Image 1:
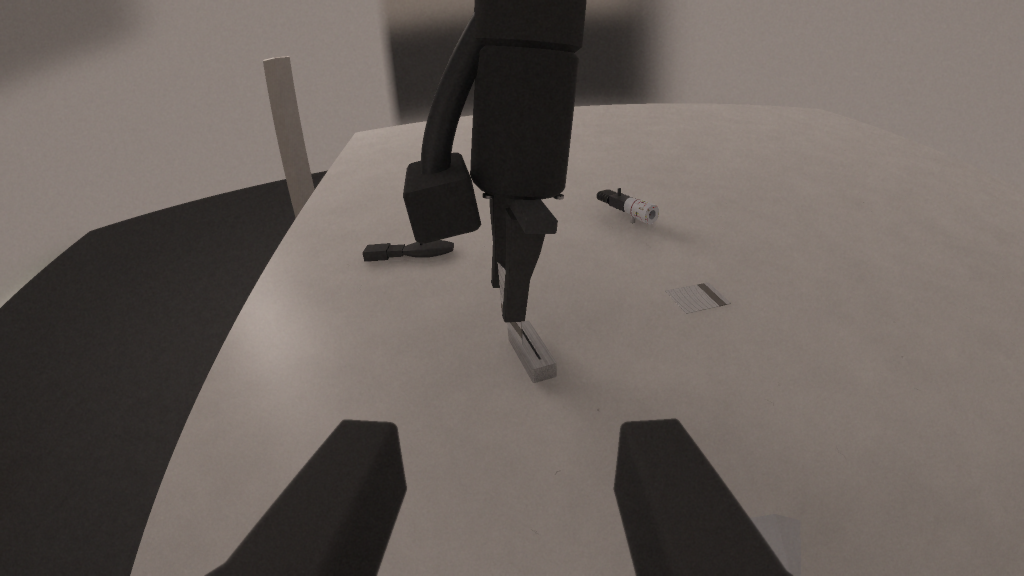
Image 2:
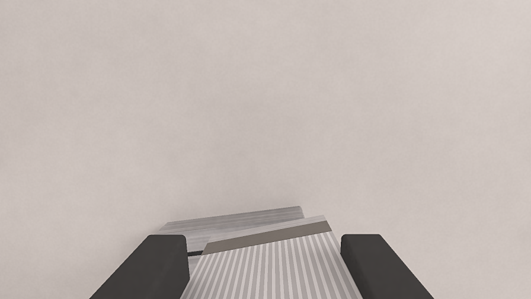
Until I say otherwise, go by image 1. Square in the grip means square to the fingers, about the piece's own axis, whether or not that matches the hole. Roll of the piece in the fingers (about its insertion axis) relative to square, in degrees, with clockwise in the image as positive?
-11°

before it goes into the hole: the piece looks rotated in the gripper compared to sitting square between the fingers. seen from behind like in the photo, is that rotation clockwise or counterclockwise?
counterclockwise

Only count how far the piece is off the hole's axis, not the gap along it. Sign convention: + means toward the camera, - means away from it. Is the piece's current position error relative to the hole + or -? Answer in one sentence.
The error is -.

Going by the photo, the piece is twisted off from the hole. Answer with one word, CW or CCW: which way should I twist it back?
CW

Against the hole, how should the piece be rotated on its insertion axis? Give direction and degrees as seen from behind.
Clockwise 4°

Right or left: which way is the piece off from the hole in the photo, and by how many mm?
Left, 9.4 mm
